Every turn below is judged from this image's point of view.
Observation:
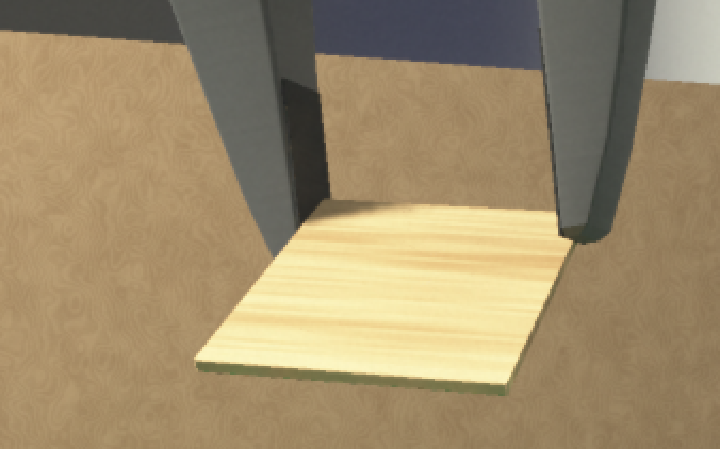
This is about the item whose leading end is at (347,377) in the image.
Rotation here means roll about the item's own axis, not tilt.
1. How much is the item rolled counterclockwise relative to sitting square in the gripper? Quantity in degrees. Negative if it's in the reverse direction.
-12.8
